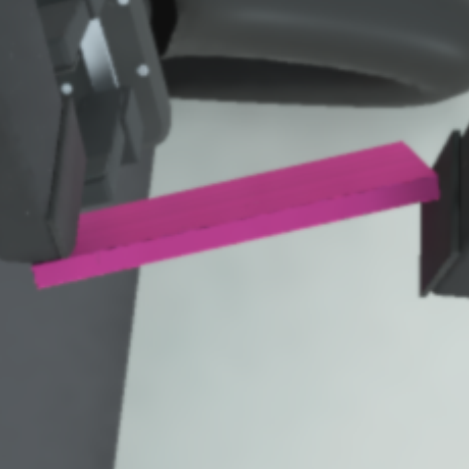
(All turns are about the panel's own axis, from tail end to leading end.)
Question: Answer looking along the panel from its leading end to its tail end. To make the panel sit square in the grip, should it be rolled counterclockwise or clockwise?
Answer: counterclockwise
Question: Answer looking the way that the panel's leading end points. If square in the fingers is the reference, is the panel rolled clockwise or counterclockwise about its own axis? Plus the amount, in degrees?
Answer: counterclockwise, 18°
